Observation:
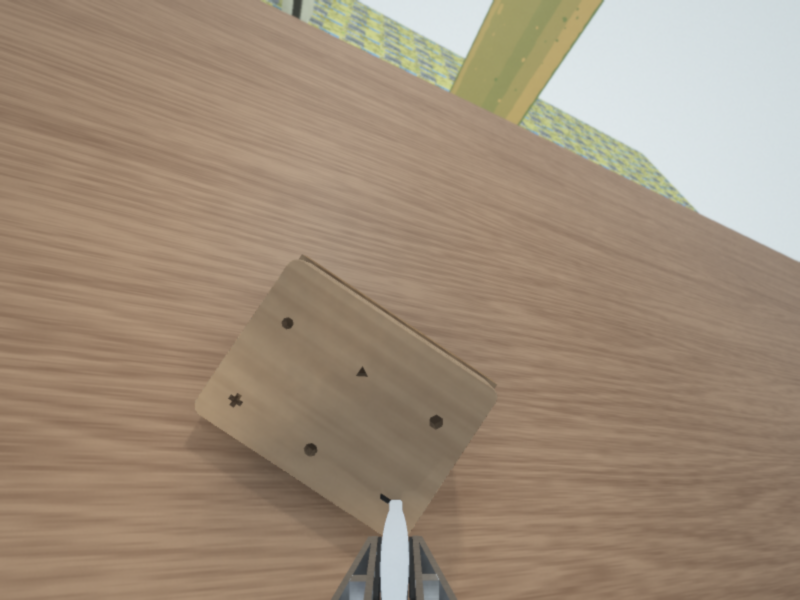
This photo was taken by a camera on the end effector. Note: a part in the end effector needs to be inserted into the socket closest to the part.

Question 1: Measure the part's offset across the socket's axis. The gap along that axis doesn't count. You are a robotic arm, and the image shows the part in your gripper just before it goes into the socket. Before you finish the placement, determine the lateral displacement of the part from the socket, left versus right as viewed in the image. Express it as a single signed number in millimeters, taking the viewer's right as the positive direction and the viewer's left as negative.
+4 mm

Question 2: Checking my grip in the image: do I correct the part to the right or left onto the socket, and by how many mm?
Left, 4 mm

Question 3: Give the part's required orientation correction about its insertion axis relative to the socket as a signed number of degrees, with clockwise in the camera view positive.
34°

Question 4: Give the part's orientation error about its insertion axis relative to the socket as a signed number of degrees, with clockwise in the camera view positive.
-34°

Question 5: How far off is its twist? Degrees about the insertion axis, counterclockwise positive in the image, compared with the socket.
+34
